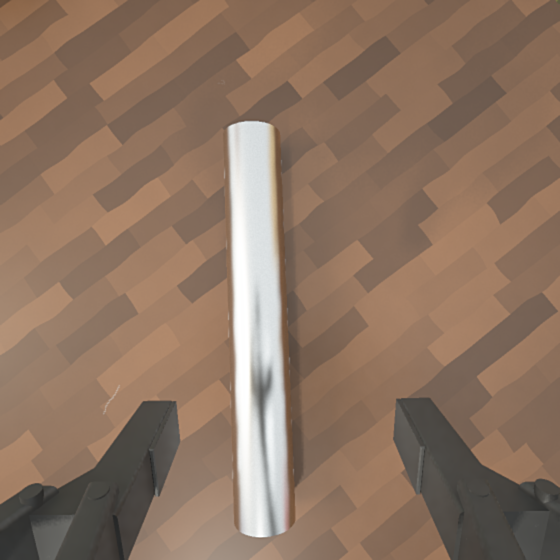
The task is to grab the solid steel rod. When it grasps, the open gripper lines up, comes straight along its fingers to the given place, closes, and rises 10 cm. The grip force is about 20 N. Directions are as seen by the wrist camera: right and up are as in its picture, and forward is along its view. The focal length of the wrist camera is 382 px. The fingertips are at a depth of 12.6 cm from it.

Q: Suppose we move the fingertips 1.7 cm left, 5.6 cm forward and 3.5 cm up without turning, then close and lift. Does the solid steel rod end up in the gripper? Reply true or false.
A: true

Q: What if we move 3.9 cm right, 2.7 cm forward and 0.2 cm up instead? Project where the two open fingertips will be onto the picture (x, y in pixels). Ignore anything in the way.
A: [293, 391] and [470, 389]

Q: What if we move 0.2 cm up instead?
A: [178, 416] and [394, 414]

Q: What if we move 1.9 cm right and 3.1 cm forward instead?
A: [244, 393] and [417, 391]

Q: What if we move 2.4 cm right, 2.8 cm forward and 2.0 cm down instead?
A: [255, 445] and [432, 444]

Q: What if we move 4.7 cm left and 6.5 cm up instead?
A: [36, 224] and [250, 221]
